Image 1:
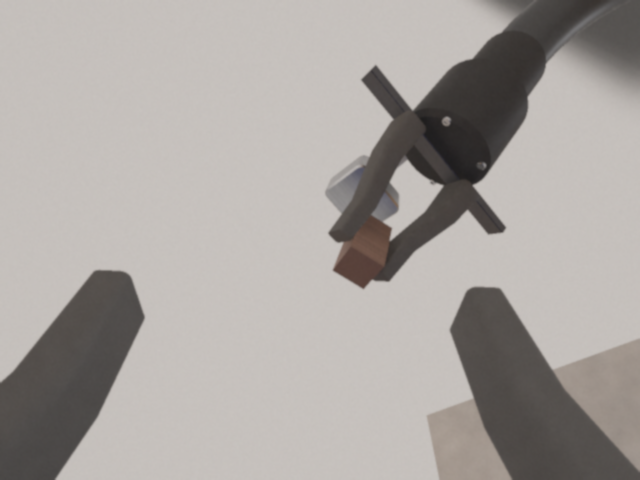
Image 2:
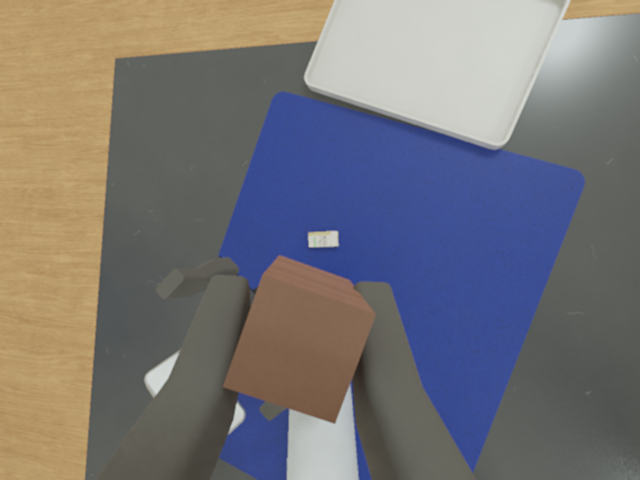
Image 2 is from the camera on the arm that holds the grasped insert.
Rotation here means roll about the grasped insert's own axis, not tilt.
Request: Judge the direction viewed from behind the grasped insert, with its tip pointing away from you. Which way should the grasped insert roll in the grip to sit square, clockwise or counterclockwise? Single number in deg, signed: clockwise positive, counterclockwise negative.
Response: -17
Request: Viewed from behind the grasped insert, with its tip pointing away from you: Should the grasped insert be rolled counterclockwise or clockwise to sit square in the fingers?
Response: counterclockwise
